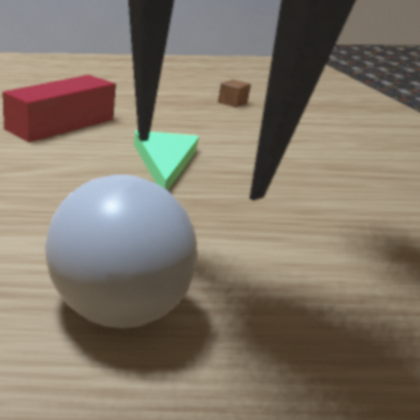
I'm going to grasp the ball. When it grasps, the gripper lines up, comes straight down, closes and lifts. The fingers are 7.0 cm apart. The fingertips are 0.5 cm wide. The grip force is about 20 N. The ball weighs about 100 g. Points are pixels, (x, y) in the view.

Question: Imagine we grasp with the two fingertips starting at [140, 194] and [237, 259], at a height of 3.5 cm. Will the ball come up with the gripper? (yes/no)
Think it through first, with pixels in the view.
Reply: Way in: clear.
Between the pads: nothing. They close 0.4 cm to the side of it.
Answer: no
